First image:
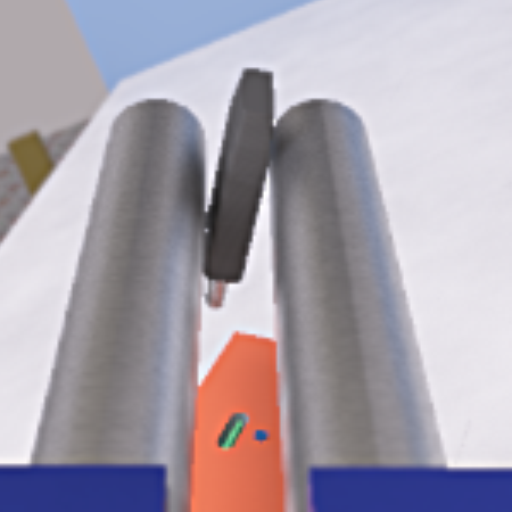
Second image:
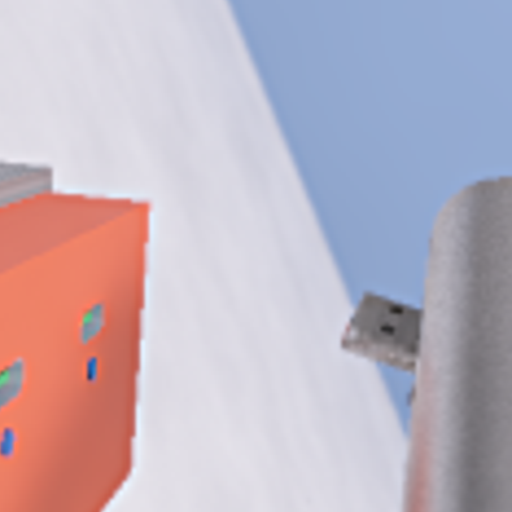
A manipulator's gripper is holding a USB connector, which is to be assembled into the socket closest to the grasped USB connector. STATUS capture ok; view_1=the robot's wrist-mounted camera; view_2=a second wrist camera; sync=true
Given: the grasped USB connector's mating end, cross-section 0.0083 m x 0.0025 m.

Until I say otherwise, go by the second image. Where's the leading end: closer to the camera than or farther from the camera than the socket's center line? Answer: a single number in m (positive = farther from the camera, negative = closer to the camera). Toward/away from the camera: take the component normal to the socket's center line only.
-0.001

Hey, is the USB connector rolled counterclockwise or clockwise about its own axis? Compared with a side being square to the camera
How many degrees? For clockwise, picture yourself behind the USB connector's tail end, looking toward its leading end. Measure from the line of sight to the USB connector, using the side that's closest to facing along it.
counterclockwise, 30°

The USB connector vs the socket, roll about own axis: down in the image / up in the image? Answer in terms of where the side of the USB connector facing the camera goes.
down

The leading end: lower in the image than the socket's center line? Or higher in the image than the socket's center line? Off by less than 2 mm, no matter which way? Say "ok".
higher
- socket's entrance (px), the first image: (232, 430)
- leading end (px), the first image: (214, 290)
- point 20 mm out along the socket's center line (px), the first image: (233, 308)
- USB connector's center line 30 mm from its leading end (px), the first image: (255, 104)
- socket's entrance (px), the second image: (92, 322)
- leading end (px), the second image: (352, 319)
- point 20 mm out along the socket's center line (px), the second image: (321, 344)
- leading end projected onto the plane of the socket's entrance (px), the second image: (93, 293)
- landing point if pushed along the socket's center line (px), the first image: (214, 428)

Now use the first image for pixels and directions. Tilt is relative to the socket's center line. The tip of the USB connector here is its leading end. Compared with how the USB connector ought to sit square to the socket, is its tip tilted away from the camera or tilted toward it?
Away from the camera
